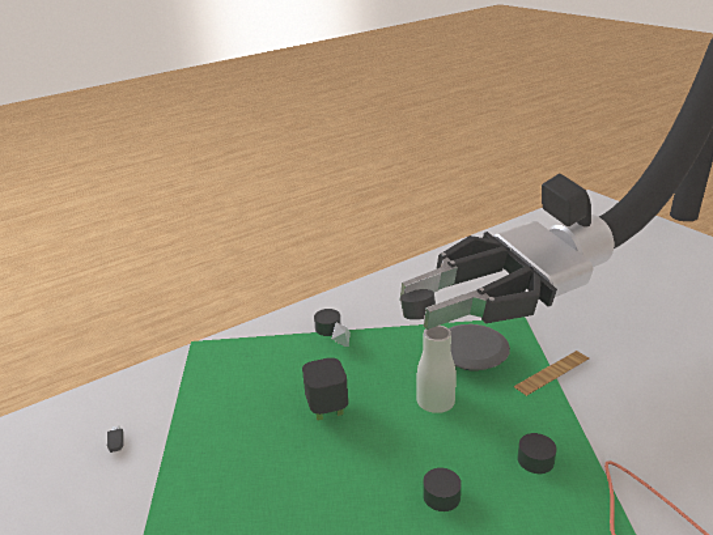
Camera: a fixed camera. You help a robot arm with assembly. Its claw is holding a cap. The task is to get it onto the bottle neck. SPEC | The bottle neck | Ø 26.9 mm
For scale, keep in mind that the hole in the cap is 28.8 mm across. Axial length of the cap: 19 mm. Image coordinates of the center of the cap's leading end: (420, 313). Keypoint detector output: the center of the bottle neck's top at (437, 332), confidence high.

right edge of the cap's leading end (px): (437, 310)
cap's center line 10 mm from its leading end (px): (418, 303)
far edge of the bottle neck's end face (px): (437, 325)
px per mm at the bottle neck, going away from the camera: 0.6
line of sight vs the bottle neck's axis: 54 degrees
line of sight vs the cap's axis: 69 degrees
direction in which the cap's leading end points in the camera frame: [0.20, 0.94, 0.29]
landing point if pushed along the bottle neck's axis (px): (420, 331)
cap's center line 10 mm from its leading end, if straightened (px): (420, 304)
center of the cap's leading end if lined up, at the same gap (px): (437, 314)
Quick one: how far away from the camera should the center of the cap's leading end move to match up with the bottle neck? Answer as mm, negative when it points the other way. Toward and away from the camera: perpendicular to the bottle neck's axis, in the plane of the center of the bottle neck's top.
-2.1
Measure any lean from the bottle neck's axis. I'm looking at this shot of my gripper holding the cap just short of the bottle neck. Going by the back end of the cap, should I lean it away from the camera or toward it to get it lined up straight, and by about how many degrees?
Toward the camera, 13°
